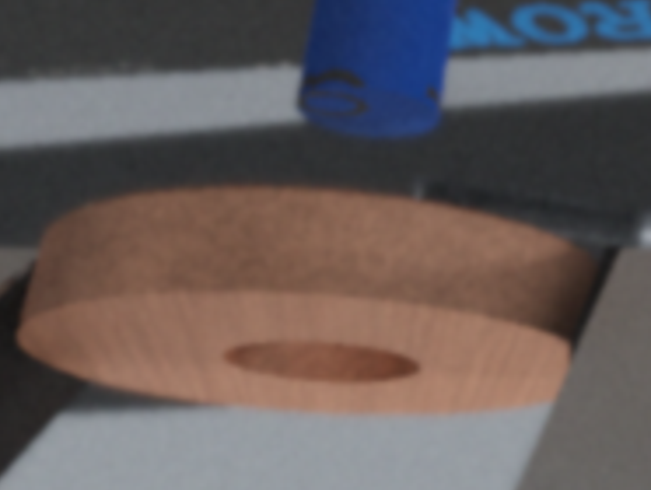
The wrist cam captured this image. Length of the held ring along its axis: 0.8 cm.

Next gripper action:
It's lined up and straight, so push it straight on.

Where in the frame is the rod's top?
x=367, y=112

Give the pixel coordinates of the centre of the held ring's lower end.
x=339, y=270

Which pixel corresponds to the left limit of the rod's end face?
x=295, y=104

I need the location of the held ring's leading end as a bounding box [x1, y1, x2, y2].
[44, 185, 609, 333]

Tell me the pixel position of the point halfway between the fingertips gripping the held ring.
x=348, y=309

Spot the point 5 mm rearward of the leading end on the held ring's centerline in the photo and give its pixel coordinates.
x=329, y=330

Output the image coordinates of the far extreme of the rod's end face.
x=364, y=135

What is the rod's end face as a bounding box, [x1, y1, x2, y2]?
[295, 86, 439, 136]

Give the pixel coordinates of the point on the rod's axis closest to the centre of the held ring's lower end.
x=340, y=271

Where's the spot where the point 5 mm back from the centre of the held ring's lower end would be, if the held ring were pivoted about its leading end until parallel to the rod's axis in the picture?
x=329, y=330

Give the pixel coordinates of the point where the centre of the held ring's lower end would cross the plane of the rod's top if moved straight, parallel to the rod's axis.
x=366, y=111

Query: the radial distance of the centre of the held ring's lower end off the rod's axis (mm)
0
